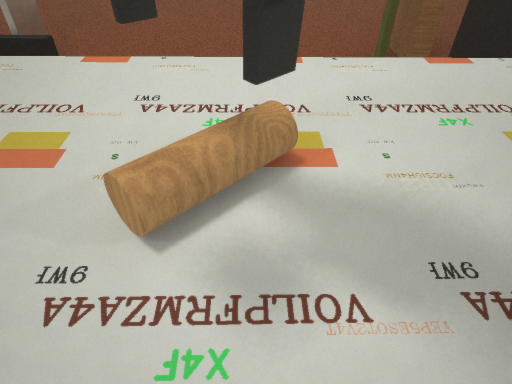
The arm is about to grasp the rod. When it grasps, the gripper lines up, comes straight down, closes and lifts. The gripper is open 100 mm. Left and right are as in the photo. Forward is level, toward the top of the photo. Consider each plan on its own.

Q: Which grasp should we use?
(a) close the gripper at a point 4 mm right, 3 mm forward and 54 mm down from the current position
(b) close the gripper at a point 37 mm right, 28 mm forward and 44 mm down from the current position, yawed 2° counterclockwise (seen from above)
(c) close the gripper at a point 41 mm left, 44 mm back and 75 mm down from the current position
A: (c)
